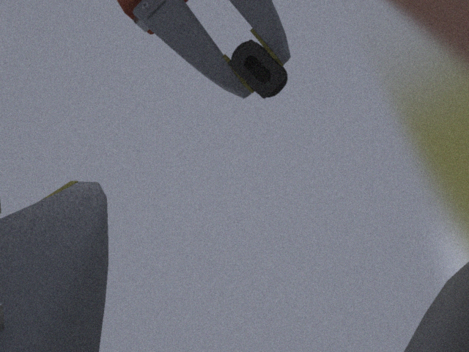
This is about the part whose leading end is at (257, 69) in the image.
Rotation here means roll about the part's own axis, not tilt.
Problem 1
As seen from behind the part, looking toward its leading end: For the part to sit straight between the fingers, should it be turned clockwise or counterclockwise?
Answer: counterclockwise
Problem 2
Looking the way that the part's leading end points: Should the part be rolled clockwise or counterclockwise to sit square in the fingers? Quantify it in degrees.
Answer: counterclockwise, 4°
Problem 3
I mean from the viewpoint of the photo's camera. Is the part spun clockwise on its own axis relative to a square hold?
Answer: no
